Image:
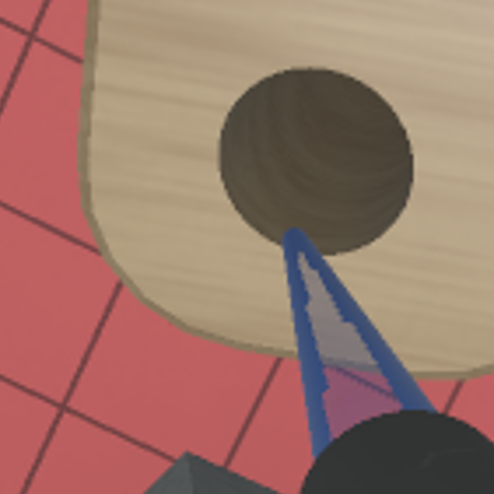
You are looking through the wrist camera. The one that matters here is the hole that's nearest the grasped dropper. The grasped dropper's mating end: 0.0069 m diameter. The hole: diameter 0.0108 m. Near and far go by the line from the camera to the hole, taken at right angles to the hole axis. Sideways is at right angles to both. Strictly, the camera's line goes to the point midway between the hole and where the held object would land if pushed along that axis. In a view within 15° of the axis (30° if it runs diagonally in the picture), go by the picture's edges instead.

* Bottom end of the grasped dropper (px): (294, 240)
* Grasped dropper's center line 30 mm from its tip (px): (378, 443)
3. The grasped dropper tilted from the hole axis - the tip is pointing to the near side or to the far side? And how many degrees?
Far side, 10 degrees
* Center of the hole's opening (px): (316, 162)
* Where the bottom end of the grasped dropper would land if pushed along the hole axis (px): (316, 201)
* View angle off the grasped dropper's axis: 19 degrees
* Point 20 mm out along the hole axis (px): (246, 284)
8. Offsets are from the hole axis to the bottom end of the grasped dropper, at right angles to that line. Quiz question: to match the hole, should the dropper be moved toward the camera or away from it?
Toward it
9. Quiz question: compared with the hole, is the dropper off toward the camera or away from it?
Away from it
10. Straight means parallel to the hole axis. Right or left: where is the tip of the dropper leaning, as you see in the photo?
left
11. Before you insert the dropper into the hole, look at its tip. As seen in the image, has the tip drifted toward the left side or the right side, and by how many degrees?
The left side, 14 degrees
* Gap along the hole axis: 7 mm
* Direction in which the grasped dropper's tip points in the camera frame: [-0.29, -0.39, 0.87]
